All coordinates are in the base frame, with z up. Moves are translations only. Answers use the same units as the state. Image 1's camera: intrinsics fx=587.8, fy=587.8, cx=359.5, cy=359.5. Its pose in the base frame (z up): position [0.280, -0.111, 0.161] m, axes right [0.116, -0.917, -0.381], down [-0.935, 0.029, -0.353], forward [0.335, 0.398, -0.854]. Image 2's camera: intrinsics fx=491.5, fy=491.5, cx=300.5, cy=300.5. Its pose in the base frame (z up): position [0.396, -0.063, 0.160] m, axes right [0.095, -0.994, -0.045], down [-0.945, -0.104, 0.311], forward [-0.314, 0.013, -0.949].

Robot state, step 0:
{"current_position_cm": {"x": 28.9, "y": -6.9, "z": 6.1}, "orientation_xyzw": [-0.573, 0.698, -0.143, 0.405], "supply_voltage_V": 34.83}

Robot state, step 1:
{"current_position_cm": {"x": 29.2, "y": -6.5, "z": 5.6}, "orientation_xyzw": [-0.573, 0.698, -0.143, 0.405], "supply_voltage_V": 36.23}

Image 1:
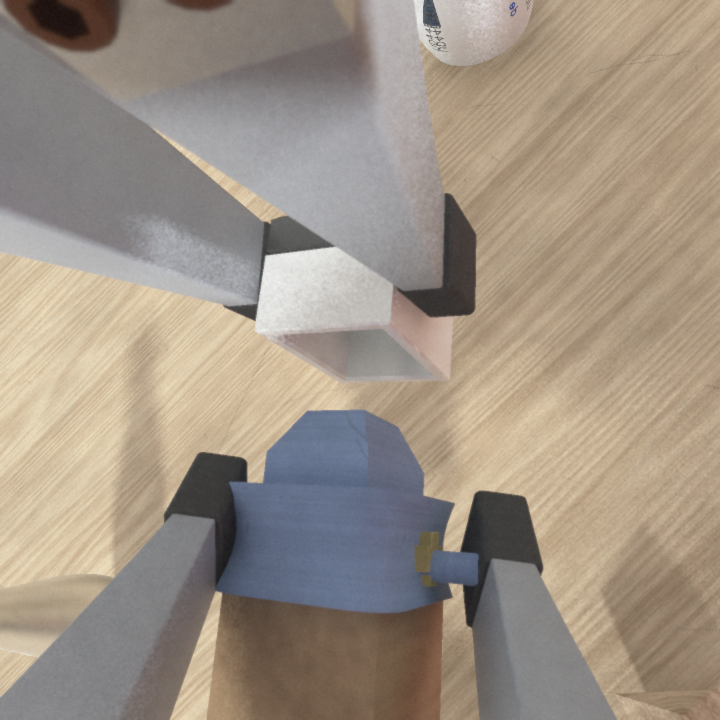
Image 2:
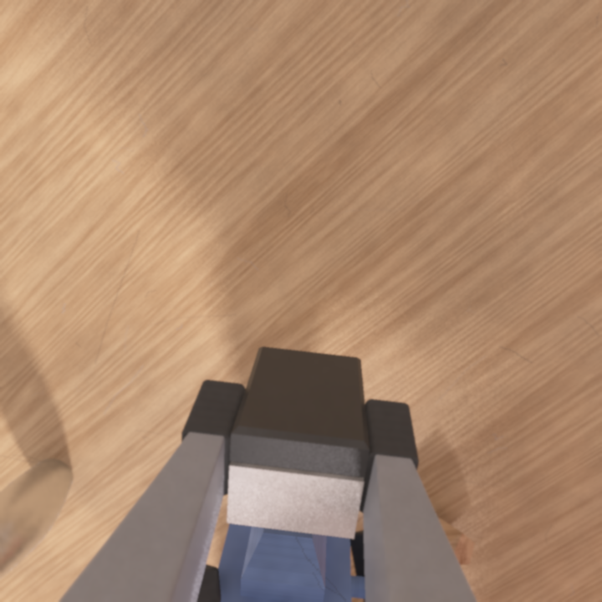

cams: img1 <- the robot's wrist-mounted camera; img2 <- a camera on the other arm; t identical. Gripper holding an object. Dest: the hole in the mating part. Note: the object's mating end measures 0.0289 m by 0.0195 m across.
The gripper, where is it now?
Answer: {"x": 29.2, "y": -6.5, "z": 5.6}

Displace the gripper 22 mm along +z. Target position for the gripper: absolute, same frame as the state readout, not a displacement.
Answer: {"x": 29.2, "y": -6.5, "z": 7.8}

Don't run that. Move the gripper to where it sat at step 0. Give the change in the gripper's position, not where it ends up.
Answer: {"x": -0.3, "y": -0.4, "z": 0.5}
